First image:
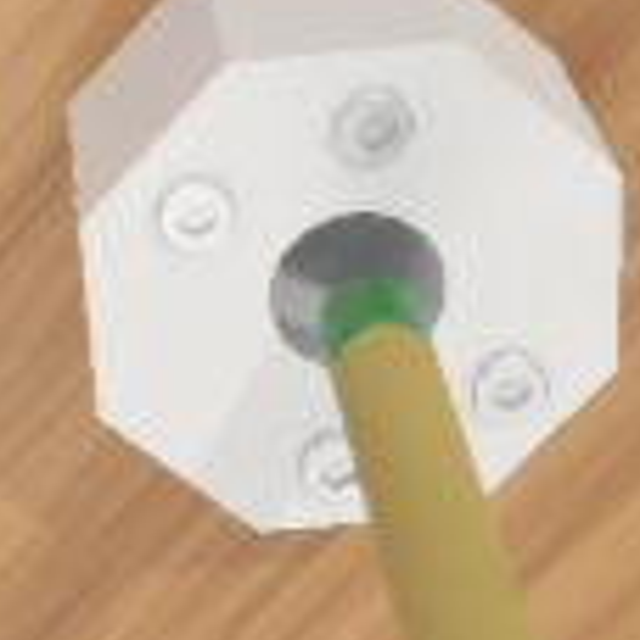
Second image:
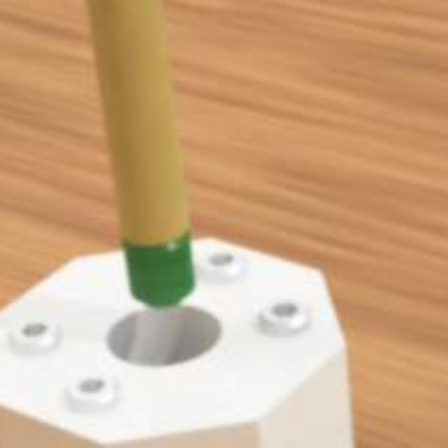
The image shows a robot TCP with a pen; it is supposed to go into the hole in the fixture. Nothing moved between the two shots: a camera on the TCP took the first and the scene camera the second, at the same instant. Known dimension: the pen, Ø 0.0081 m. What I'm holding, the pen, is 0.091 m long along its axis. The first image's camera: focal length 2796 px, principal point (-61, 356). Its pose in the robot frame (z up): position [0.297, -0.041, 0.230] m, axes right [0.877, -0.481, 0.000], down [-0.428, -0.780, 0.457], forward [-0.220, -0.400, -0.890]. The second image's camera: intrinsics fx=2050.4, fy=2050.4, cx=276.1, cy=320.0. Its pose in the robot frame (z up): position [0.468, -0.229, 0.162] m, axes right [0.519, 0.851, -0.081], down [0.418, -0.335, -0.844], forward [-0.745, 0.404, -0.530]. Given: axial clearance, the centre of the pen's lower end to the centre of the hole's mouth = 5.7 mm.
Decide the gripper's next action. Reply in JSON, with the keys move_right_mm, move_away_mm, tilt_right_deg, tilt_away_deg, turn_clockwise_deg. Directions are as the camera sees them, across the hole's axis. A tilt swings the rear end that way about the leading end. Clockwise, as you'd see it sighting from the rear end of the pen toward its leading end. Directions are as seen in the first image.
{"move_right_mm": -0.2, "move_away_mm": 0.6, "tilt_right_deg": 0, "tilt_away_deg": 0, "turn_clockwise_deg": 0}
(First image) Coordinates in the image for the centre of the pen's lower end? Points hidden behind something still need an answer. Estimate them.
(368, 317)
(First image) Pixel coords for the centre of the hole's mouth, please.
(358, 292)
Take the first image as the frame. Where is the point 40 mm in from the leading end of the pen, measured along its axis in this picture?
(453, 595)
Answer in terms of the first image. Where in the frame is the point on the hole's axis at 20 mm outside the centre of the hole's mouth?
(394, 411)
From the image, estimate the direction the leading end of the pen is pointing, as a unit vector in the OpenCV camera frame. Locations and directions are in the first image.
[0.00, -0.46, 0.89]
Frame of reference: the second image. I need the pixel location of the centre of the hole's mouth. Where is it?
(164, 334)
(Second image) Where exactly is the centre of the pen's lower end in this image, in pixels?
(163, 294)
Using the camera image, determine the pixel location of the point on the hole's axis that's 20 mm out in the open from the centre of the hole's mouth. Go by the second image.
(144, 188)
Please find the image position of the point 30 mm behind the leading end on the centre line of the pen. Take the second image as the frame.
(132, 63)
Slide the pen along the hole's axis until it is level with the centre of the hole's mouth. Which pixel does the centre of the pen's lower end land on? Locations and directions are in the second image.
(169, 334)
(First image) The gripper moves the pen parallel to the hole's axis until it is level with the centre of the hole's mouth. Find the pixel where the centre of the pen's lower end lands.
(358, 286)
